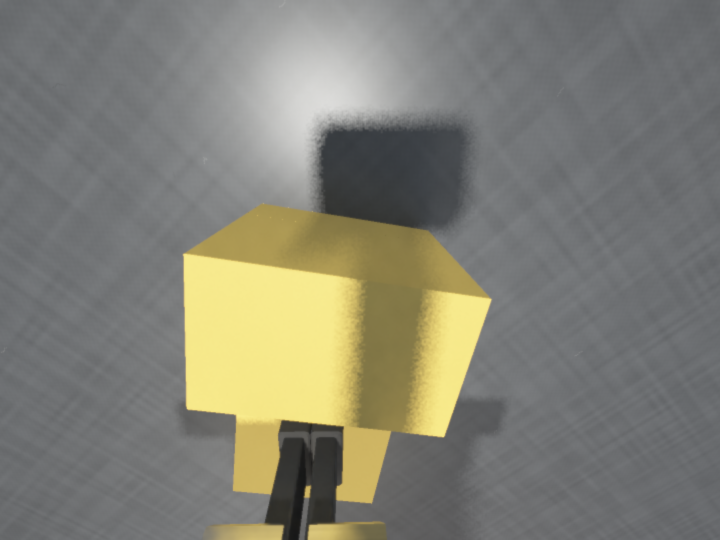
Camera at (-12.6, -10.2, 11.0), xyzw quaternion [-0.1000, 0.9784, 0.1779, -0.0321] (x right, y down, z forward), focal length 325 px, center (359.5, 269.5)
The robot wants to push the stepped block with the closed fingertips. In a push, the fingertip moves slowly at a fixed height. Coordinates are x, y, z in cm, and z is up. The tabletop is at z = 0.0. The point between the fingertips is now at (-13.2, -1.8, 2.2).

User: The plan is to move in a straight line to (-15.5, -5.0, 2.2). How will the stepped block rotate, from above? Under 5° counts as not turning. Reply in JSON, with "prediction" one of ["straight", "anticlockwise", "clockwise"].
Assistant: {"prediction": "anticlockwise"}

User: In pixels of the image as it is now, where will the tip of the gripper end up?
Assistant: (407, 337)

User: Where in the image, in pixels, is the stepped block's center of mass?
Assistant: (326, 352)

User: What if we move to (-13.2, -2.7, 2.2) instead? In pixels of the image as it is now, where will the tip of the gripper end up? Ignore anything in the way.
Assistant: (322, 384)

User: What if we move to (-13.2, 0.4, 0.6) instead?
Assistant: (312, 418)
